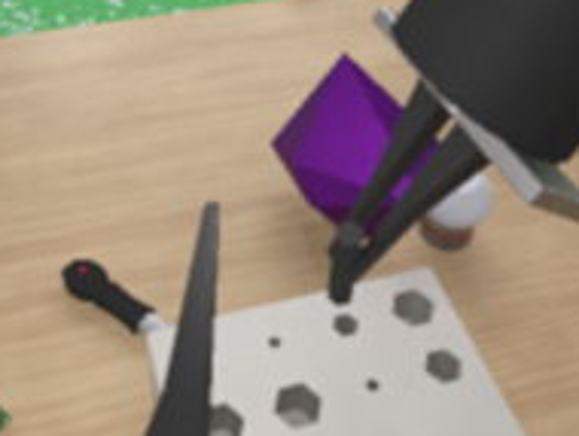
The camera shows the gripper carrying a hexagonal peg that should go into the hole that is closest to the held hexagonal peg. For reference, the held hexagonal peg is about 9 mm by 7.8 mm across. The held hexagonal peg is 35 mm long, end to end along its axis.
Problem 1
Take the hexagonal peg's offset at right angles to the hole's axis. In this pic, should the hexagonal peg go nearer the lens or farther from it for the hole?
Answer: Farther
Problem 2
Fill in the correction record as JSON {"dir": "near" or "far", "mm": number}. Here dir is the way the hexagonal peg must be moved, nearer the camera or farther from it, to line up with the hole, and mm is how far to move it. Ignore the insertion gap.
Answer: {"dir": "far", "mm": 2.0}
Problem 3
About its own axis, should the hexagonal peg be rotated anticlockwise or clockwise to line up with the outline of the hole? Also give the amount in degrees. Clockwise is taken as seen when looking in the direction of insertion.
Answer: Hard to tell from this view: somewhere between 25° clockwise and 7° anticlockwise. I'd look again from closer, or from another side.
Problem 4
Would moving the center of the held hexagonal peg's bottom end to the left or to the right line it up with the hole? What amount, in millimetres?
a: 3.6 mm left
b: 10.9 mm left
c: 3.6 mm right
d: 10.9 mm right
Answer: c
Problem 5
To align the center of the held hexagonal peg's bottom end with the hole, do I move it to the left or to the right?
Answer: Right
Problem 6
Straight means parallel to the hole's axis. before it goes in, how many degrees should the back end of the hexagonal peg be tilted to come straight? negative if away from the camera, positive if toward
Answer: -7°
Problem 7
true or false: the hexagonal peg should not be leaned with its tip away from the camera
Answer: true
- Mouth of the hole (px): (345, 324)
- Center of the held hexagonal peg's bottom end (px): (340, 294)
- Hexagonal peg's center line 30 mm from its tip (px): (347, 243)
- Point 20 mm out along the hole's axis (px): (352, 288)
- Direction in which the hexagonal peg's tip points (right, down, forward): [0.00, 0.68, 0.73]
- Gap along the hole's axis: 18.1 mm
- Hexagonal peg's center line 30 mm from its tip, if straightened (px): (351, 233)
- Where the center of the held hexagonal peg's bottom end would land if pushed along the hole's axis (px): (334, 327)
